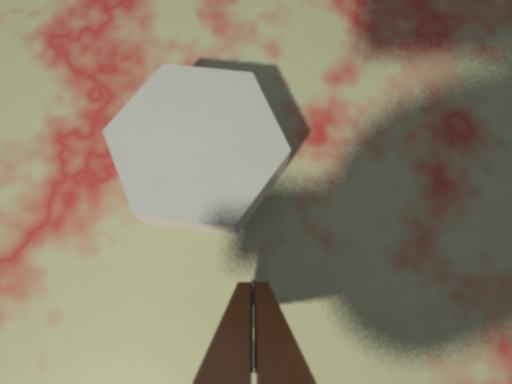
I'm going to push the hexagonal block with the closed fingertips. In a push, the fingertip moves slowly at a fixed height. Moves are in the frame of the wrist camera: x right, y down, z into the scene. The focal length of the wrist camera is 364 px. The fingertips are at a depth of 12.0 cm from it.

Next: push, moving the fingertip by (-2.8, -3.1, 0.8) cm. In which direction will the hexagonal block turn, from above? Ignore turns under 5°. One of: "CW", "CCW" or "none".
CW
